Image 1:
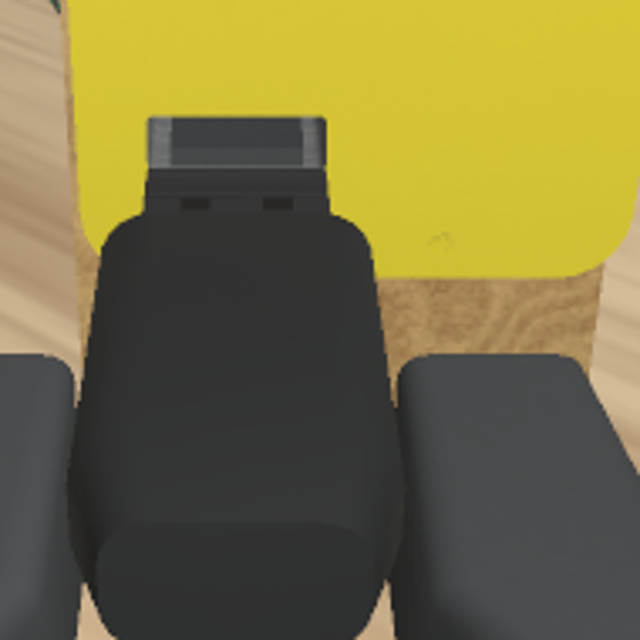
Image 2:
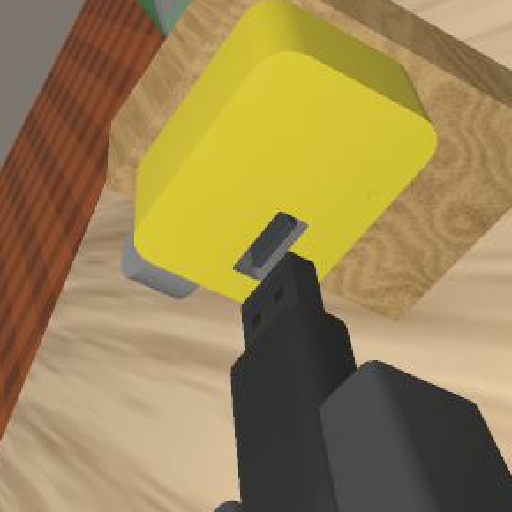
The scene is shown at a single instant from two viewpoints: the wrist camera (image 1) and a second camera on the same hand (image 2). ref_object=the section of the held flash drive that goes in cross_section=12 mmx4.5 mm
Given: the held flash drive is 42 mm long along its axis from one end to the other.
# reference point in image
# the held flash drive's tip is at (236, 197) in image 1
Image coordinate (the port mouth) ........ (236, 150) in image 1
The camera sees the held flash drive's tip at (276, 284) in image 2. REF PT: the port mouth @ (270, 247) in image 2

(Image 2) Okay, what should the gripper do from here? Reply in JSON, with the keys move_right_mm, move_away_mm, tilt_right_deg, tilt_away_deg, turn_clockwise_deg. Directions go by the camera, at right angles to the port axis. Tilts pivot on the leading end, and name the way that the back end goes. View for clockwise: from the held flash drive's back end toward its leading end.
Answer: {"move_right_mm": -0.1, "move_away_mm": -0.1, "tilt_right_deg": 0, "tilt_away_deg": 0, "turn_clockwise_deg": 0}
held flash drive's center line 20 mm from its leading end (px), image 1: (236, 346)
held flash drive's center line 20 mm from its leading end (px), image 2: (295, 401)
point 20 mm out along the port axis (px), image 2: (286, 351)
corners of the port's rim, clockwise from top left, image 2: (279, 210), (310, 224), (260, 282), (231, 268)
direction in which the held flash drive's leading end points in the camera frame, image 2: [0.00, -0.53, 0.85]
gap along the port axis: 7.6 mm
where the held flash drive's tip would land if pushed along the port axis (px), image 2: (270, 247)
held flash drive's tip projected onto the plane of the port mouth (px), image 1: (236, 152)
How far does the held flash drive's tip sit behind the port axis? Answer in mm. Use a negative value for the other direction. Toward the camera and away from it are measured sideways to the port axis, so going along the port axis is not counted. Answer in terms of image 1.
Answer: 0.1
